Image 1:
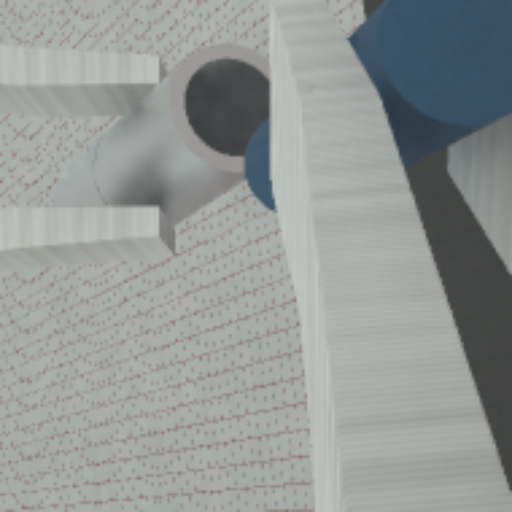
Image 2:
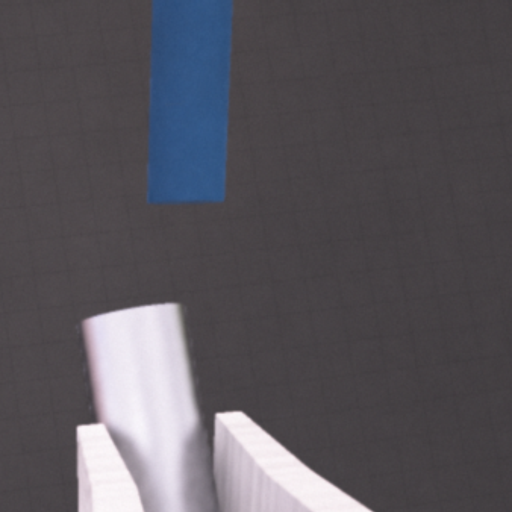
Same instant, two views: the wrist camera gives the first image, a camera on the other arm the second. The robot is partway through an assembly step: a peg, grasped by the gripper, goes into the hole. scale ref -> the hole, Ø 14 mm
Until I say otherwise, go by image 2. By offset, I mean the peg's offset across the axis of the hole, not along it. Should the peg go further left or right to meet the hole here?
left
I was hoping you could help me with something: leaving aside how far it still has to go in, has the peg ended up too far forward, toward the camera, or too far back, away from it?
back
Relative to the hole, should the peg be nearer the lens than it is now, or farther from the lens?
Nearer
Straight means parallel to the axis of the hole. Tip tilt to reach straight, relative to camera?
11° toward the camera.
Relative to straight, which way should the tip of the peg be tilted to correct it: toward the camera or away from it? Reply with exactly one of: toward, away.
toward
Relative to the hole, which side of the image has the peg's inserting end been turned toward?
Left
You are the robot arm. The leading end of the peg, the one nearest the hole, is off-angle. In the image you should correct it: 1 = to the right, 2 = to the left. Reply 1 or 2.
1
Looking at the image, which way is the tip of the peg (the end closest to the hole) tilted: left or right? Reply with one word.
left
